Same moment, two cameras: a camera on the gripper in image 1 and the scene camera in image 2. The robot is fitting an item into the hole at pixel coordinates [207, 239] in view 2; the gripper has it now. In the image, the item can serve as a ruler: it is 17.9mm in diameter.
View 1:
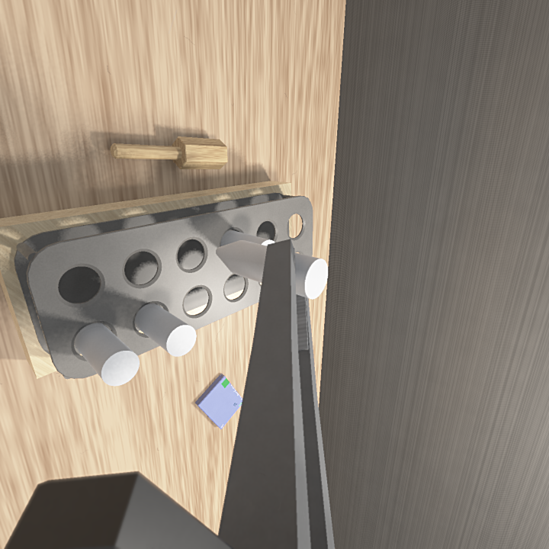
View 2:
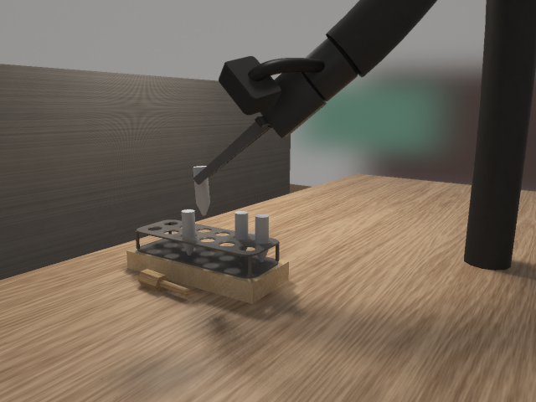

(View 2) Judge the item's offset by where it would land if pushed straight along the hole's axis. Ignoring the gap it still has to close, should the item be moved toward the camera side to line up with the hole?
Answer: No

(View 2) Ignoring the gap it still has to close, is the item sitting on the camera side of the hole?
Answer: Yes

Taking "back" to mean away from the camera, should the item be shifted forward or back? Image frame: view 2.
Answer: back

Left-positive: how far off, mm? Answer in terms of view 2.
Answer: 3.4 mm

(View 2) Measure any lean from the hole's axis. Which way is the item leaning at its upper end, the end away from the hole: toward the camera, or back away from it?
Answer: Back away from it

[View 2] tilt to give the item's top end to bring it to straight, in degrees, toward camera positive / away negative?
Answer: +4°

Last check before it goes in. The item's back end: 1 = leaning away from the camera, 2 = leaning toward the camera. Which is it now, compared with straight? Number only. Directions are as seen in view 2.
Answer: 1

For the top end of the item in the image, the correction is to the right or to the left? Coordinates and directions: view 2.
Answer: right

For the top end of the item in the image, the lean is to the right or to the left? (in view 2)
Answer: left

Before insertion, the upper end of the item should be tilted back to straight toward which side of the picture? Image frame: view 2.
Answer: Right
